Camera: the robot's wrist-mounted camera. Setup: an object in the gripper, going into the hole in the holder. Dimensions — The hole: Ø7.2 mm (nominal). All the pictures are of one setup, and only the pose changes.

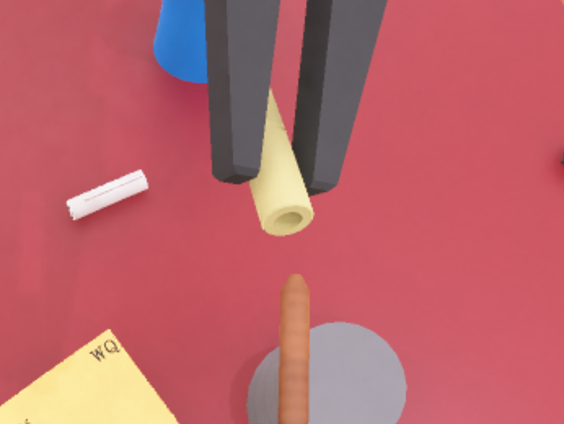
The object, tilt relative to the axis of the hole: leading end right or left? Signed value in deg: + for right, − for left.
+17
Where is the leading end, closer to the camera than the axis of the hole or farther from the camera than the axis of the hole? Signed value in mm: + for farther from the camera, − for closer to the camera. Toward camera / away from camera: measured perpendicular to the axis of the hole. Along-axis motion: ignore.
-0.9
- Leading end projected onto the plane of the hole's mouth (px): [279, 221]

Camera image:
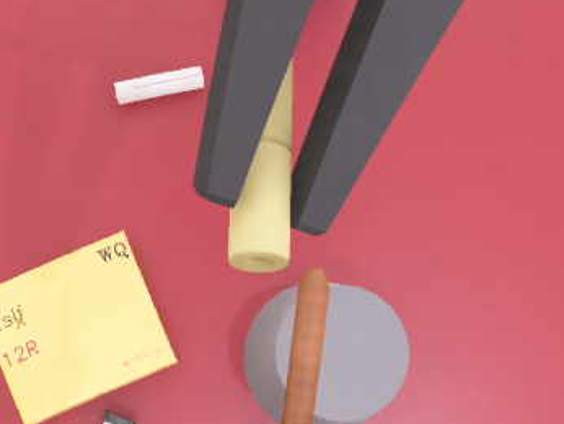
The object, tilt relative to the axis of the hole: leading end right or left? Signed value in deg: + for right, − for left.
+6
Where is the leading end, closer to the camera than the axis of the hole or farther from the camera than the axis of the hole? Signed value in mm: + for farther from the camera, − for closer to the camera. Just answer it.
+0.7
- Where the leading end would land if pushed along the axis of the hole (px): [316, 265]
